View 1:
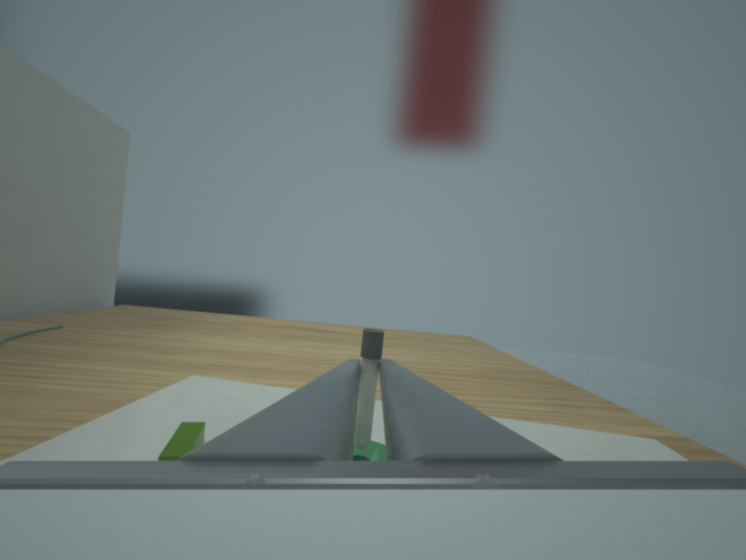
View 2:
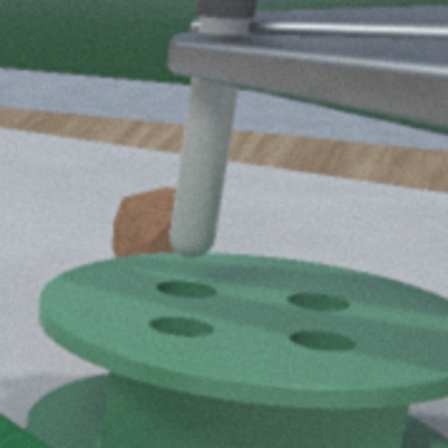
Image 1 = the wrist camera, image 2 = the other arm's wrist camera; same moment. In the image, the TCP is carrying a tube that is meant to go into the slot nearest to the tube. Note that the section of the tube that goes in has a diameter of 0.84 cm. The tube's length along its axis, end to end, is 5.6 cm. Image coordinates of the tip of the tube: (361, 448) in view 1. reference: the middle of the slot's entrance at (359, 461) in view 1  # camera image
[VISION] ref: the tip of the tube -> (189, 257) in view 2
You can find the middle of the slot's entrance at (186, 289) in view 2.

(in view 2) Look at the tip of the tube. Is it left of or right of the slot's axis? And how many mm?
Left, 0.3 mm
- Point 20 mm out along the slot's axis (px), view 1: (363, 419)
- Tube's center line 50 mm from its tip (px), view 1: (372, 342)
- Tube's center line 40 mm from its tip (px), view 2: (222, 34)
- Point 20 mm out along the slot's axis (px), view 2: (202, 183)
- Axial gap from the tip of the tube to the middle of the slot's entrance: 6.1 mm
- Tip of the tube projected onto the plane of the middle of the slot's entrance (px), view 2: (185, 288)
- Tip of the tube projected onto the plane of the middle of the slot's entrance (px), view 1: (359, 461)
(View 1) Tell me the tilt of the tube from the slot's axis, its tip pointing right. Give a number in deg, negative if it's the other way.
-0.2
